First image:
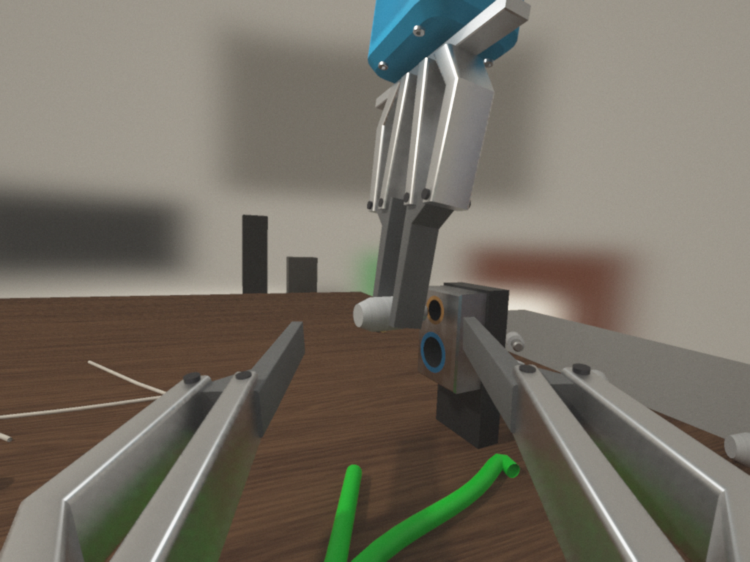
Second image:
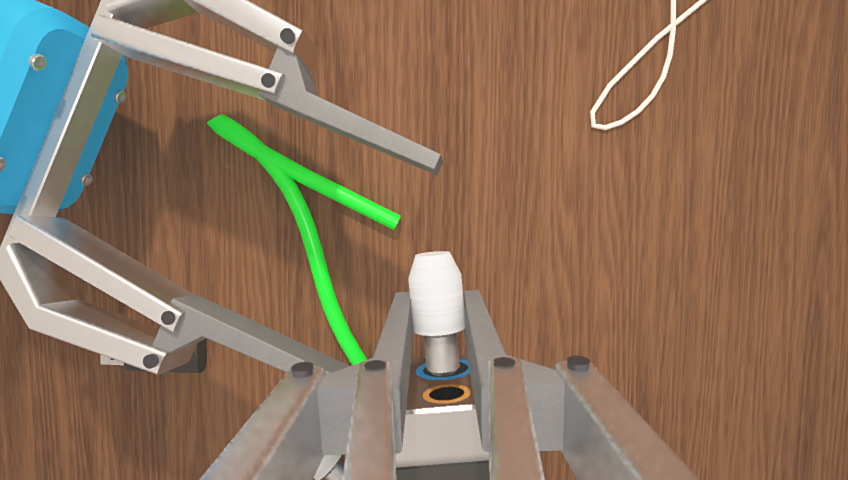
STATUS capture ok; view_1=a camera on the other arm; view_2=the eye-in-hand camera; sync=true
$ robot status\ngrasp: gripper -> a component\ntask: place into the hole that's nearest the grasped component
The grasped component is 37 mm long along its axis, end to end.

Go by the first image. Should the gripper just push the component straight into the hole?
Yes. It's lined up and straight, so guide it straight in.
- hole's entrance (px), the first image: [434, 310]
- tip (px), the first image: [423, 311]
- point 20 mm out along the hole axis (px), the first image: [402, 312]
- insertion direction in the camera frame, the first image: [0.88, -0.02, 0.47]
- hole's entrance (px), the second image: [446, 393]
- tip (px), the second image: [443, 371]
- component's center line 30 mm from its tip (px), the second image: [434, 277]
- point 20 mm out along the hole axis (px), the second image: [440, 331]
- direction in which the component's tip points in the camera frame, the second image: [0.09, 0.99, 0.09]
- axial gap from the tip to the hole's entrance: 7.1 mm
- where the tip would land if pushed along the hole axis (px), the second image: [445, 393]
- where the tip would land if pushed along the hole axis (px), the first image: [435, 310]
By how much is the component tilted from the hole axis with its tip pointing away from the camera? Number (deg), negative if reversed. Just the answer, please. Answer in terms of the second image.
0.1
